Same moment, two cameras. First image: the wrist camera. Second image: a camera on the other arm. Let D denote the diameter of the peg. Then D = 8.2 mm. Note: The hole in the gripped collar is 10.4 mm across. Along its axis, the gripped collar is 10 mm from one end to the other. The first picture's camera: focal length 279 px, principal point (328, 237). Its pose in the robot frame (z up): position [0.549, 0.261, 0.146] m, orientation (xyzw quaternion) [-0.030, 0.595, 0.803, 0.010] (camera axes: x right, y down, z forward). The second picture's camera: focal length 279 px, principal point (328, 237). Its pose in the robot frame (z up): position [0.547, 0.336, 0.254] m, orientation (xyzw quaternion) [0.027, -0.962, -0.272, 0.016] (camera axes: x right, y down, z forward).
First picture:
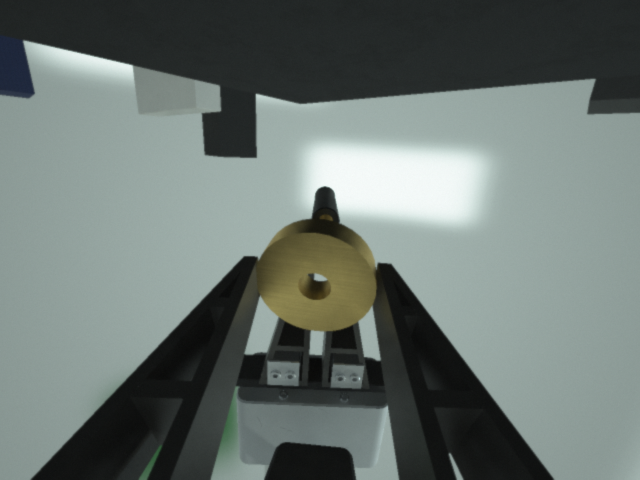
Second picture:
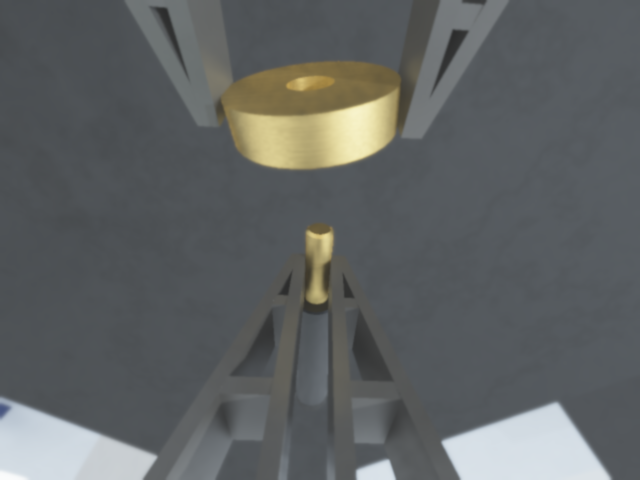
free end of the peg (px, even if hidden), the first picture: (325, 240)
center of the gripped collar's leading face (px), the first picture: (319, 268)
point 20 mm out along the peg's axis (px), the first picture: (326, 258)
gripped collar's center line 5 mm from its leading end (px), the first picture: (317, 277)
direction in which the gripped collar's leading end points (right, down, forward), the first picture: [0.13, -0.47, 0.87]
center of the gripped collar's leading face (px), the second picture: (315, 129)
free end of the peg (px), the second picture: (319, 228)
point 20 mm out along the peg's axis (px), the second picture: (323, 162)
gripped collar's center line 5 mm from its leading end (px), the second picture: (313, 107)
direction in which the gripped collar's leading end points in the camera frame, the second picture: [0.08, 0.72, 0.69]
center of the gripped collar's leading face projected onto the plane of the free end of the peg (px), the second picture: (312, 228)
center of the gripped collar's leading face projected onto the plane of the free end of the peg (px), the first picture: (320, 240)

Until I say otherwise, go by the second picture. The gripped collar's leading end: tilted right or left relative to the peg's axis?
right

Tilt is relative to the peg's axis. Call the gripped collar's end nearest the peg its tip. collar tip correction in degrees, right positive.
-8

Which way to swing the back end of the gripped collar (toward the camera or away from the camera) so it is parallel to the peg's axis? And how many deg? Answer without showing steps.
9° away

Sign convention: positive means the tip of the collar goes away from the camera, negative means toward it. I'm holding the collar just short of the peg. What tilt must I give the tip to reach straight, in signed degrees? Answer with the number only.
-9

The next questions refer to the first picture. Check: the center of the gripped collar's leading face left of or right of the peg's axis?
left

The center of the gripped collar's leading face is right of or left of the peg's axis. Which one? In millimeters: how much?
2.2 mm left
